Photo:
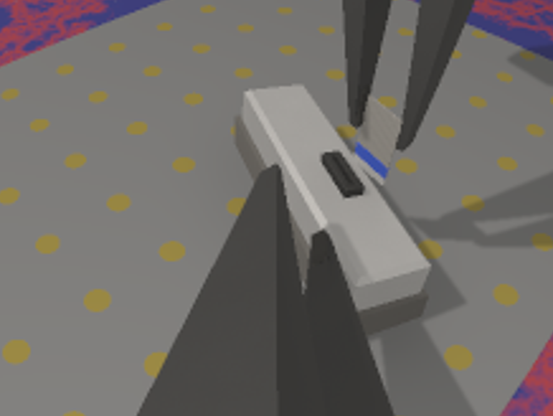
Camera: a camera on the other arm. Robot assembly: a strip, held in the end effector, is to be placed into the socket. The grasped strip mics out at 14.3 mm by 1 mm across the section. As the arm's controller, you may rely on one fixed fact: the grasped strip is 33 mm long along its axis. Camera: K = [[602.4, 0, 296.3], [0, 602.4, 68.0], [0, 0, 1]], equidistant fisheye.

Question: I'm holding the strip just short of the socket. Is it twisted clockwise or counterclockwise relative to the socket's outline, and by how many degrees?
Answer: Counterclockwise, 20.4 degrees.
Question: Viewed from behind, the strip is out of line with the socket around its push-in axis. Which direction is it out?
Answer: Counterclockwise
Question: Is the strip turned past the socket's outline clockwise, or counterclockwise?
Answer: counterclockwise
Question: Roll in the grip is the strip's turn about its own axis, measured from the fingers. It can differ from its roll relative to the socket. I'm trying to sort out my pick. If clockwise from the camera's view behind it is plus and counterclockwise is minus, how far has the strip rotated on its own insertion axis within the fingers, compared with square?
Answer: 9.9°
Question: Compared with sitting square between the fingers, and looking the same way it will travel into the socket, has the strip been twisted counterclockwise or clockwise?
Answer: clockwise
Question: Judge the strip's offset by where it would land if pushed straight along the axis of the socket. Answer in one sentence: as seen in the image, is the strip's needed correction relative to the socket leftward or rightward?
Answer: Its needed correction is leftward.
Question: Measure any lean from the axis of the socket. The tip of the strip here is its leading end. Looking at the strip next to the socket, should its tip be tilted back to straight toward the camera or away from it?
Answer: Its tip should be tilted back toward the camera.
